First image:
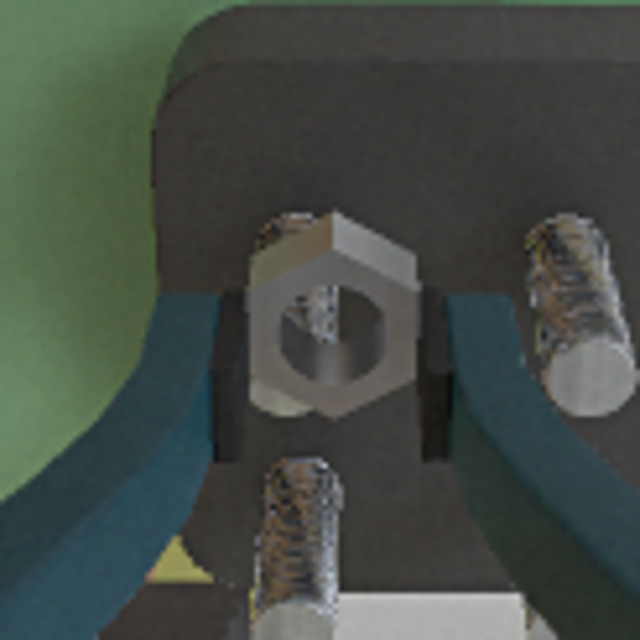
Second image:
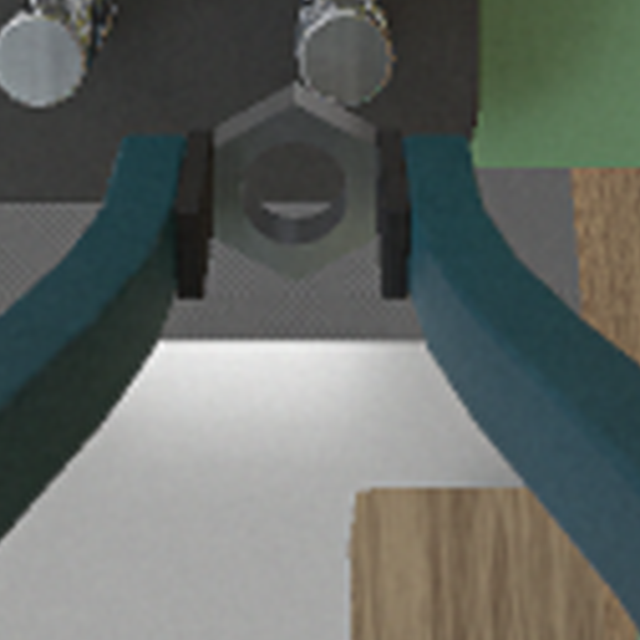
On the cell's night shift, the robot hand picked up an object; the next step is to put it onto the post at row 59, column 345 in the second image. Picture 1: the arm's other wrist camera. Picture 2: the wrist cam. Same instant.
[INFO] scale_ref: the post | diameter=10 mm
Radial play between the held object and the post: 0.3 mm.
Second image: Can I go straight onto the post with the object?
Not yet. Move the object 5.1 mm to the right and 11.0 mm toward the top of the picture. Then guide it straight on.
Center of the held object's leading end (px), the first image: (334, 295)
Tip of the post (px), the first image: (286, 379)
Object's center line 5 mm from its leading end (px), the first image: (333, 318)
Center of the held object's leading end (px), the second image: (296, 168)
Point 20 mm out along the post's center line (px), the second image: (351, 103)
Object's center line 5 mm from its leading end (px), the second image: (295, 183)
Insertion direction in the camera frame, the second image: [-0.01, -0.27, 0.96]
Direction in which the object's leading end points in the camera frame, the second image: [0.00, -0.30, 0.95]
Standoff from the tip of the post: 2.0 mm
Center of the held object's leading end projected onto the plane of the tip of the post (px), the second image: (296, 163)
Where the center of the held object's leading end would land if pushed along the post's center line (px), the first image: (335, 285)
